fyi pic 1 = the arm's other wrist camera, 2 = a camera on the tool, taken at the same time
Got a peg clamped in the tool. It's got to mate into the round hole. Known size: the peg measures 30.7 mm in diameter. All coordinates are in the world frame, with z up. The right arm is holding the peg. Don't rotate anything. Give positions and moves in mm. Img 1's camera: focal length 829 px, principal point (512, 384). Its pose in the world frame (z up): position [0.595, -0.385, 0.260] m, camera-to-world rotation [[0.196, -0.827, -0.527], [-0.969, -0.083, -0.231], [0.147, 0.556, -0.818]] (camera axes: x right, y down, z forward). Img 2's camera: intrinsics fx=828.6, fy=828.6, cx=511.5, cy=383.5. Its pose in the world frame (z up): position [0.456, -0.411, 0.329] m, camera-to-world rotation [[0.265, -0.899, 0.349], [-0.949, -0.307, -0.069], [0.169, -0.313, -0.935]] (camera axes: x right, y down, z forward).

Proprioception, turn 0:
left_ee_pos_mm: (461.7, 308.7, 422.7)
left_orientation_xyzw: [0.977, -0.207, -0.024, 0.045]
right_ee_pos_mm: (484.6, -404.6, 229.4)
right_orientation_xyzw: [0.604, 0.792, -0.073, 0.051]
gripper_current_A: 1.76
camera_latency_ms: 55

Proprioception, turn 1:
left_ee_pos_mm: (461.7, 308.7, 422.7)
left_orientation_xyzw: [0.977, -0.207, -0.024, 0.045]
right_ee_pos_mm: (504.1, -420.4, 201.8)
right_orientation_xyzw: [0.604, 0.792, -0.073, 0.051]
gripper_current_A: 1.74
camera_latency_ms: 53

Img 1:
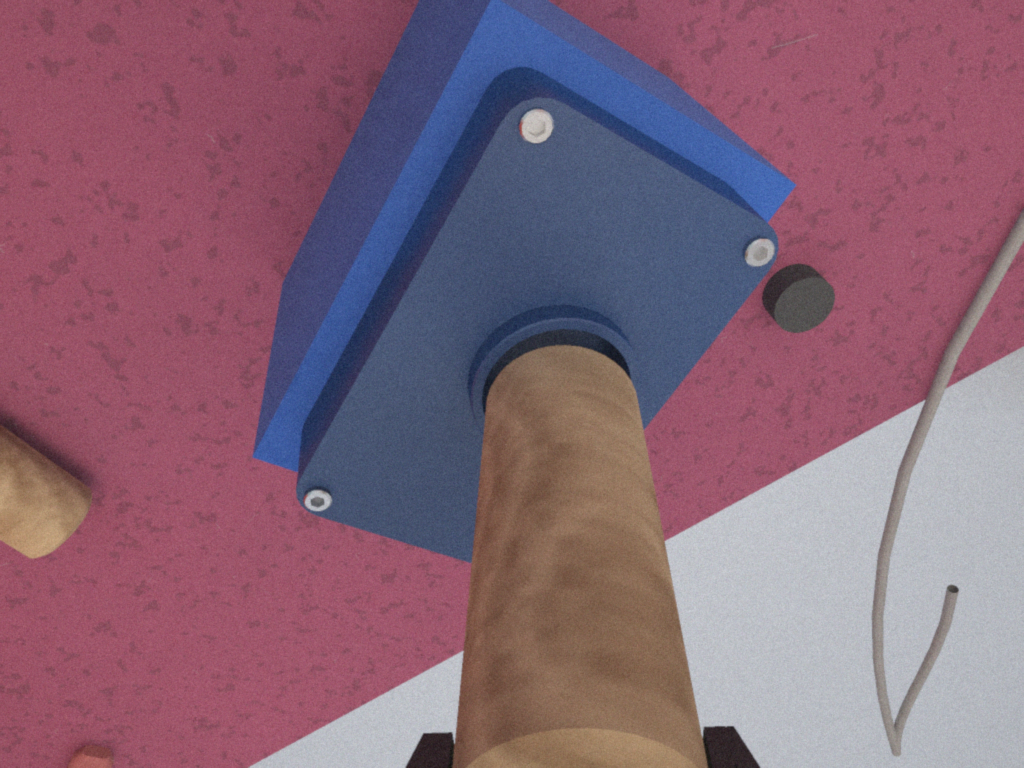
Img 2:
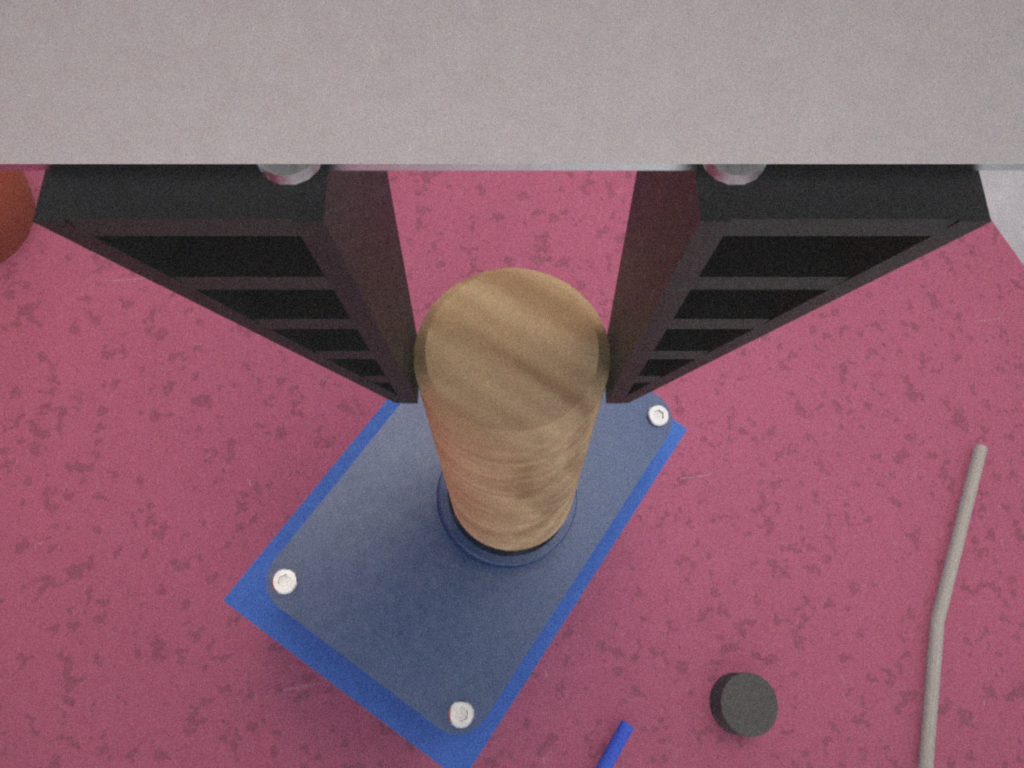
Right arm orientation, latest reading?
[0.604, 0.792, -0.073, 0.051]

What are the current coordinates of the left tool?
(461.7, 308.7, 422.7)

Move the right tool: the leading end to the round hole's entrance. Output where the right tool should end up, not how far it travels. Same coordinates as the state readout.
(504.1, -420.3, 197.7)

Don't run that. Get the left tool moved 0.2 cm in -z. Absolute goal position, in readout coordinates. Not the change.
(461.7, 308.7, 420.7)
